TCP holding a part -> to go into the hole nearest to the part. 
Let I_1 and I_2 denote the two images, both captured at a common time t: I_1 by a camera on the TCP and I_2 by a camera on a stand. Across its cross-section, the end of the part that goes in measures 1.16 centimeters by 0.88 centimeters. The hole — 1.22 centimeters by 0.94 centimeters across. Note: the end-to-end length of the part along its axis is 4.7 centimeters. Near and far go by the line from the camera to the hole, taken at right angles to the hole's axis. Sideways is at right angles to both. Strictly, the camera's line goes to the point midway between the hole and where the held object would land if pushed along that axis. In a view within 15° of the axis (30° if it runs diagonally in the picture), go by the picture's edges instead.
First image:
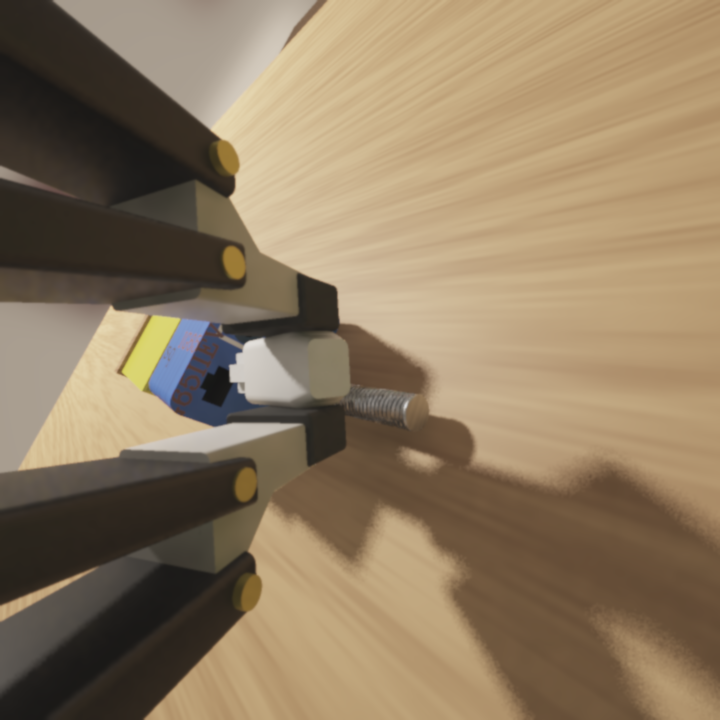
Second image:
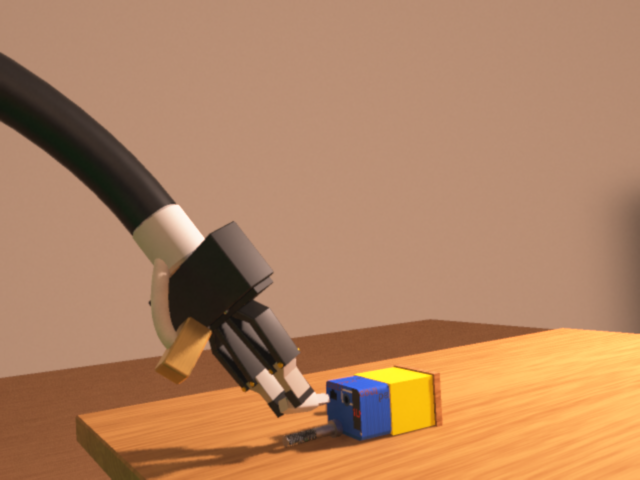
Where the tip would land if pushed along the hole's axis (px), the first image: (232, 366)
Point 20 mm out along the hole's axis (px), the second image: (314, 399)
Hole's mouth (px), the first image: (220, 386)
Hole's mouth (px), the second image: (333, 395)
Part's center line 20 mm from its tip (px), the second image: (307, 402)
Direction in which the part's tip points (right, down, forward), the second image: [0.78, 0.07, 0.62]
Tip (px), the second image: (325, 400)

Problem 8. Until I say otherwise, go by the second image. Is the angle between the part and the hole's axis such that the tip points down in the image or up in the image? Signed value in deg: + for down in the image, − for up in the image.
3

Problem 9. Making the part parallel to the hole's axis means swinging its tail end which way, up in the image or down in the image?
Down
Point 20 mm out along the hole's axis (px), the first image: (243, 398)
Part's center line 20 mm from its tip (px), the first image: (275, 371)

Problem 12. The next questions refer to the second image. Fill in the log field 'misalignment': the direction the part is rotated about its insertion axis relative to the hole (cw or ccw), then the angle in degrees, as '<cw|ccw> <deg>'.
ccw 27

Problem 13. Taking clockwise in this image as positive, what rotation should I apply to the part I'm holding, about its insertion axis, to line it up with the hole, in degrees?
+27°

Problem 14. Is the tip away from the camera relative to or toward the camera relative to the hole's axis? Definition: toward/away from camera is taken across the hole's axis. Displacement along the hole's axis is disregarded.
Toward

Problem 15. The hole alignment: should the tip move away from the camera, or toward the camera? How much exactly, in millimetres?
7 mm away
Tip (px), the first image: (247, 372)
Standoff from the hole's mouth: 13 mm

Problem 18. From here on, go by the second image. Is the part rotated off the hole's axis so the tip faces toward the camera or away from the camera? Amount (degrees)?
9 degrees away

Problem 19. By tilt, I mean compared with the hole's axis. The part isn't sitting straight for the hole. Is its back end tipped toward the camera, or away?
Toward

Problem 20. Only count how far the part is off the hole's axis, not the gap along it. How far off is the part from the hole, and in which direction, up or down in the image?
3 mm down

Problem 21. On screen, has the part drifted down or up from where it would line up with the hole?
Down
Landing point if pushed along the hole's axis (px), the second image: (337, 397)
